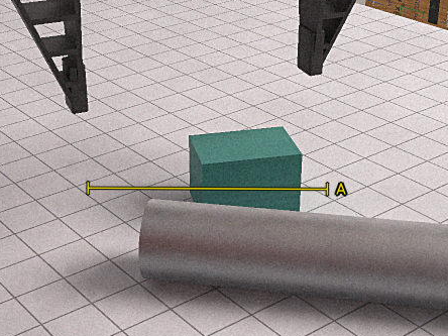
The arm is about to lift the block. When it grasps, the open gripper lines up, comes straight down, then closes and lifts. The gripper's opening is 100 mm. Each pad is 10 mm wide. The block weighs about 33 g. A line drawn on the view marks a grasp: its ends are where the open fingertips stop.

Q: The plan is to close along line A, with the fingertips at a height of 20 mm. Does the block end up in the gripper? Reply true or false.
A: false
